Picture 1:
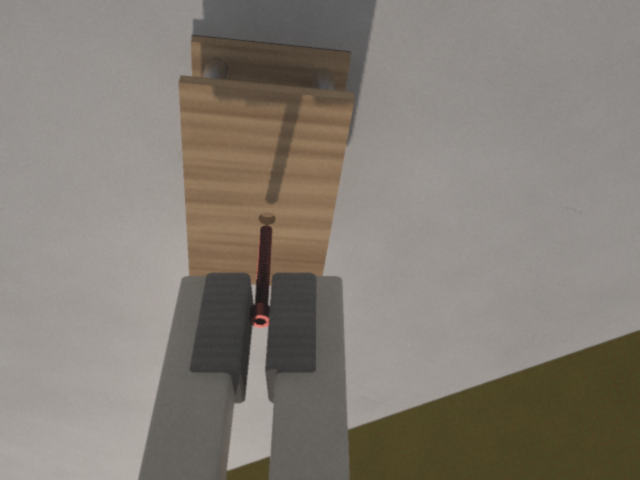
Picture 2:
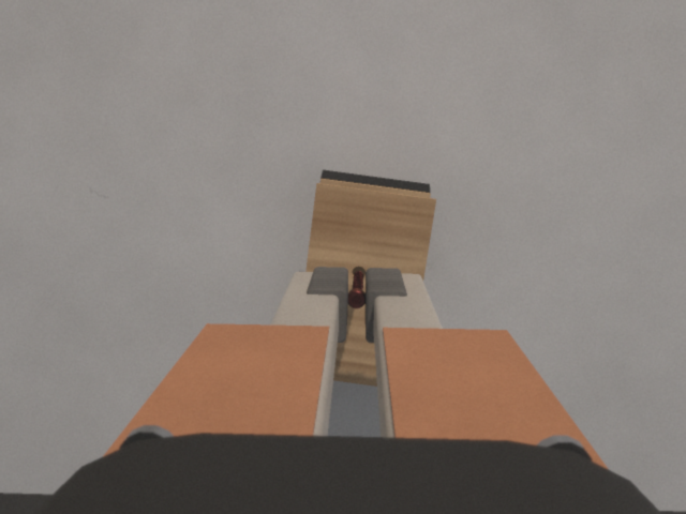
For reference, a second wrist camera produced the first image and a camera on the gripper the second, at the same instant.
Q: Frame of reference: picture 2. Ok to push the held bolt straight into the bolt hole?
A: Yes. It's lined up and straight, so push it straight in.
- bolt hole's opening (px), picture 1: [267, 218]
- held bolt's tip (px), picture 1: [266, 229]
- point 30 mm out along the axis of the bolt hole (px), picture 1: [259, 319]
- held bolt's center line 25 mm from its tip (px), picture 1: [260, 314]
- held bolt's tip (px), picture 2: [358, 275]
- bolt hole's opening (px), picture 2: [358, 273]
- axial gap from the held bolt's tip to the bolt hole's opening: 3.6 mm
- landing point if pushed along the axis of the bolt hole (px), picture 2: [358, 273]
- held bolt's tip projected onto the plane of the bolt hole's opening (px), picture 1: [267, 218]
